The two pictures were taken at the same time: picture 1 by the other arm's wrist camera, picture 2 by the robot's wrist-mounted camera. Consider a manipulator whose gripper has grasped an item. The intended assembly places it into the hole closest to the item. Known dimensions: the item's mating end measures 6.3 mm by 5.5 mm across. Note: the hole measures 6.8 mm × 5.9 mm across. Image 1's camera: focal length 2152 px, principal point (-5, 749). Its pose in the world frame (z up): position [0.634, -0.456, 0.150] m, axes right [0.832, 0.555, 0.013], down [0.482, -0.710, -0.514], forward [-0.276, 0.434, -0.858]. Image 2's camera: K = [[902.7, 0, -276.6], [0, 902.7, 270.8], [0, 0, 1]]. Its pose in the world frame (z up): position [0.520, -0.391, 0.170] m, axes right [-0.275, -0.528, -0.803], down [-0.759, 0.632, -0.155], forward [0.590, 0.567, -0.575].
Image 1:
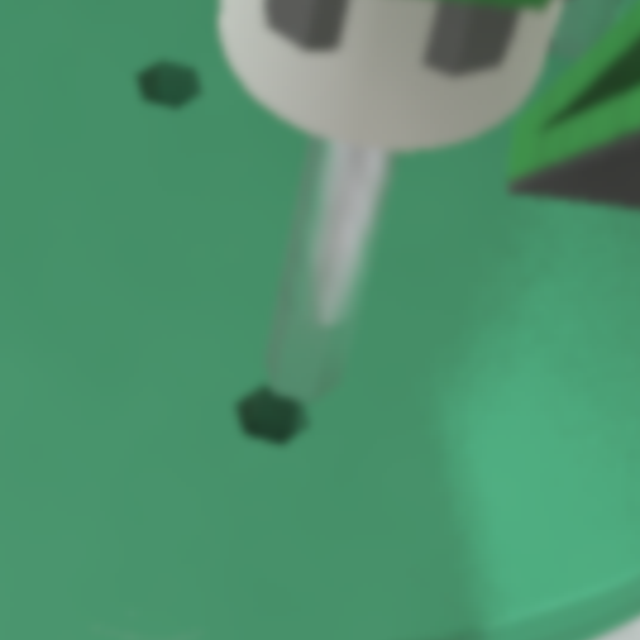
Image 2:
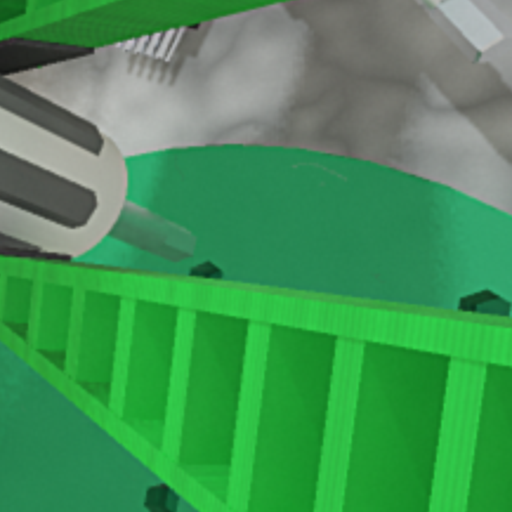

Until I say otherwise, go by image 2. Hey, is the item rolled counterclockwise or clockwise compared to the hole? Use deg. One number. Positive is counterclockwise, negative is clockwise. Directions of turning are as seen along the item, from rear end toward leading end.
0

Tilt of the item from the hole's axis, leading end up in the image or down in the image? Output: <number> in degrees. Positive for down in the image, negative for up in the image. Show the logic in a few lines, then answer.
Leading end at (180, 245)
30 mm back along its center line: (81, 202)
If it were straight, that would be at (79, 211)
The difference has a component of 9.2 px up in the image
At about 6.68 px/mm, that's 9.2 / 6.68 = 1.4 mm
Its rear end leans asin(1.4 / 30) = 3° that way, so its leading end points down in the image
Answer: +3

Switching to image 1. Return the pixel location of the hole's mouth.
(272, 415)

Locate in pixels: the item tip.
(301, 375)

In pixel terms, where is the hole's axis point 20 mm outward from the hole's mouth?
(304, 245)

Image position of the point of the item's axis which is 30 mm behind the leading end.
(366, 94)

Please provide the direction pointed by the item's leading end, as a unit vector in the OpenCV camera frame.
[-0.02, 0.47, 0.88]

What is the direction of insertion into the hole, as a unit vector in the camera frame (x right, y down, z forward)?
[-0.01, 0.51, 0.86]

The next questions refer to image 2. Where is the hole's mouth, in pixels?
(204, 279)

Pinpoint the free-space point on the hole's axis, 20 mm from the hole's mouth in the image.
(144, 261)

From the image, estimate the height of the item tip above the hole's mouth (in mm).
10.1 mm

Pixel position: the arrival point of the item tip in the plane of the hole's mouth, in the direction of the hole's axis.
(209, 255)

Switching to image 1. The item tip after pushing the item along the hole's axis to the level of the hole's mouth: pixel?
(285, 455)

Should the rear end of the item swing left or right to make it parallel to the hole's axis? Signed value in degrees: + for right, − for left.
-1
